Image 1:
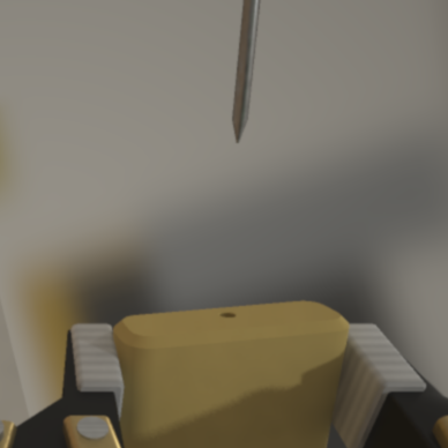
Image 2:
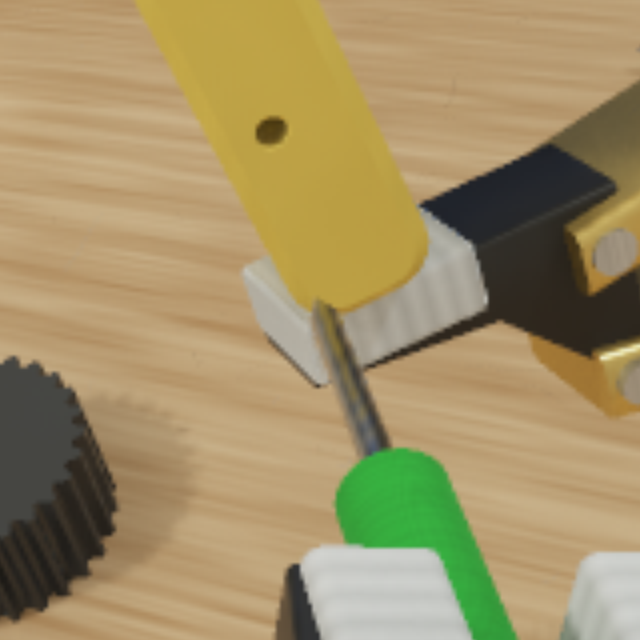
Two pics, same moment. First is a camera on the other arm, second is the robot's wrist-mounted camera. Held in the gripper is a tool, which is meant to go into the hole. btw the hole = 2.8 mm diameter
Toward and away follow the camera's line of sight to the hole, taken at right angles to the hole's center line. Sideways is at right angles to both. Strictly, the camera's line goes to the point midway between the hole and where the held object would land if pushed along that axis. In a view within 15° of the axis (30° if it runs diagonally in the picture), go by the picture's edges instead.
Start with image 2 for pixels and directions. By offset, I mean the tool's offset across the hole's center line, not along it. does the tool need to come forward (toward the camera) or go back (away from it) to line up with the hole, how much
forward, 0.7 mm
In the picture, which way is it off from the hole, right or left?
left
